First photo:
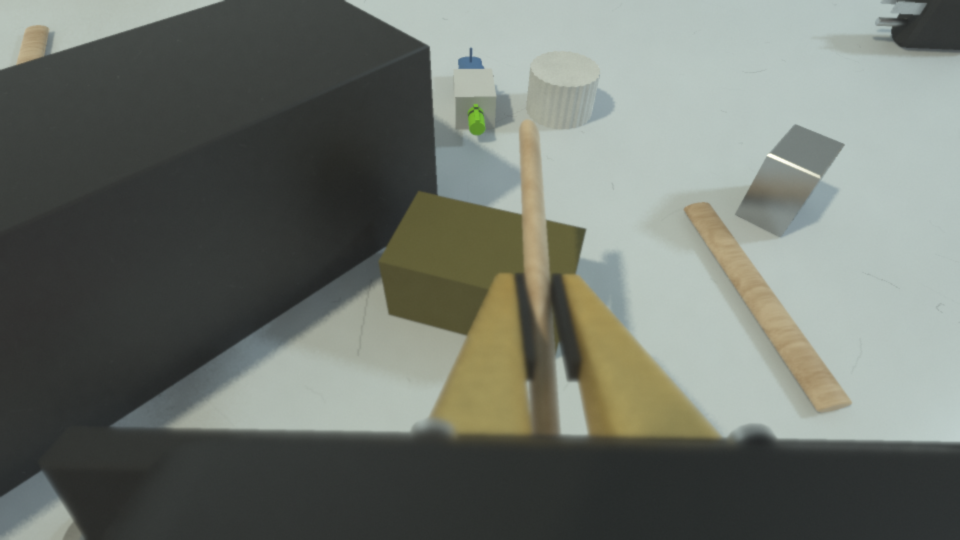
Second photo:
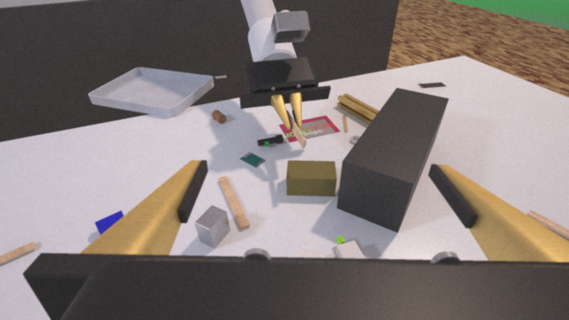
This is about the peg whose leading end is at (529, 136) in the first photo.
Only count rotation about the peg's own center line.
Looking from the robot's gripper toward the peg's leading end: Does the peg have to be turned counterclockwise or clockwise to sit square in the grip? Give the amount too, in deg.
clockwise, 12.2°
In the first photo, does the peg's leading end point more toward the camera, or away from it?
away
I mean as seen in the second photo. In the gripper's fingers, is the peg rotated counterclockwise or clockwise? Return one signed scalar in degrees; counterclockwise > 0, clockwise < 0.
-12.2
